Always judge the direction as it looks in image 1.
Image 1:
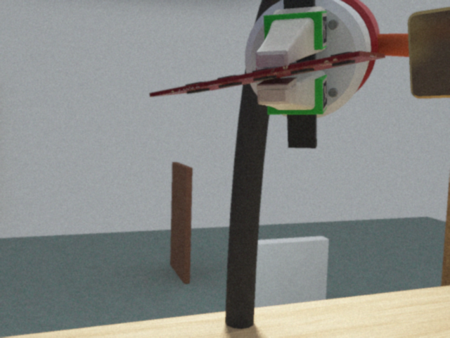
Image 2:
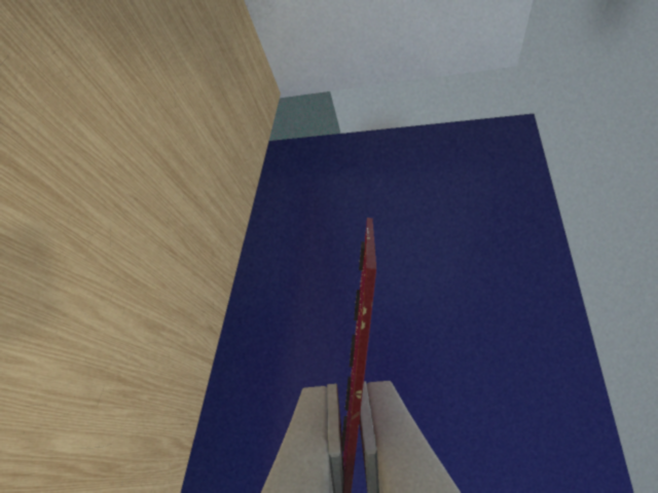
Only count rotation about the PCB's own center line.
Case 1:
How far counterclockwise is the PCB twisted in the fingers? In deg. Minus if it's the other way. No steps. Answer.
+9

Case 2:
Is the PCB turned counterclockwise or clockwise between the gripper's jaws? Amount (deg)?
9° counterclockwise

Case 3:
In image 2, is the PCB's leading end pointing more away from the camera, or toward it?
Away
